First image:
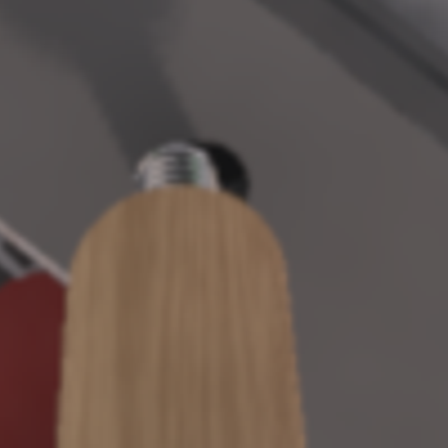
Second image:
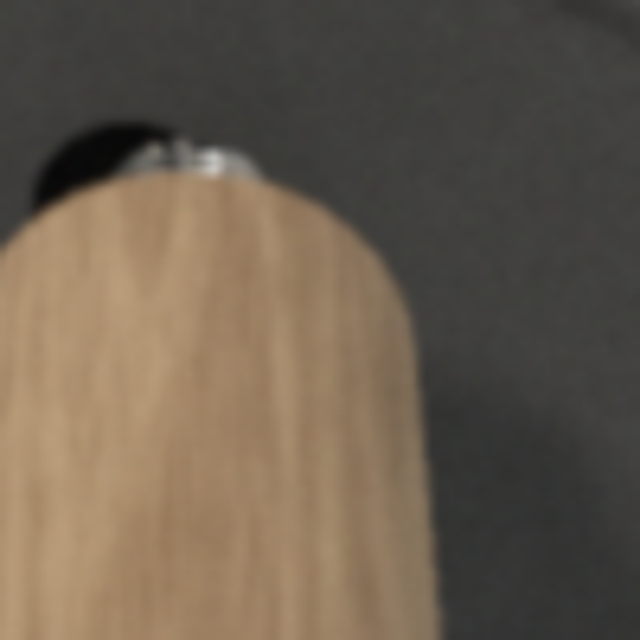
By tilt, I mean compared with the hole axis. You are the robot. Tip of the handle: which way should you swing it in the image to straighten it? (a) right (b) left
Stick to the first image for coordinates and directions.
a
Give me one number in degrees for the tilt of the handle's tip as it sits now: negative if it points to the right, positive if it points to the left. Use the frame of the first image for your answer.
+8.6°
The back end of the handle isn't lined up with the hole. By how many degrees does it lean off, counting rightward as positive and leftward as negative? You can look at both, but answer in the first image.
+8.6°
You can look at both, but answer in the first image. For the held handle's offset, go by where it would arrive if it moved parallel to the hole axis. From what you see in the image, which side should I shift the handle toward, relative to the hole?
The right
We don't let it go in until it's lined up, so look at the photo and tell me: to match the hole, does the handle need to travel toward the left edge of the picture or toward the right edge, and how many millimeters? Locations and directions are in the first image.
Toward the right edge, 3.8 mm
